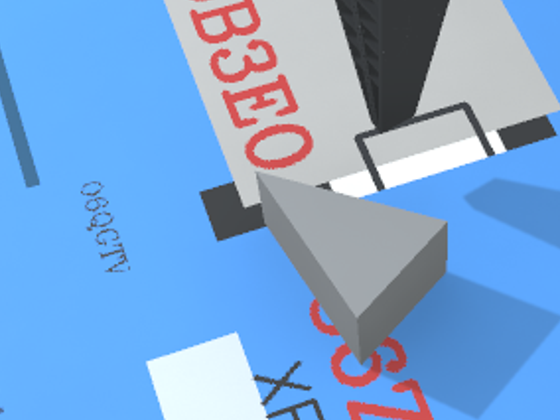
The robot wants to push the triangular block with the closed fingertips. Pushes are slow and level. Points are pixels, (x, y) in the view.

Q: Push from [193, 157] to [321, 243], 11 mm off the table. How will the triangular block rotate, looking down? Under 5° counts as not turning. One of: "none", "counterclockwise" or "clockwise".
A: none
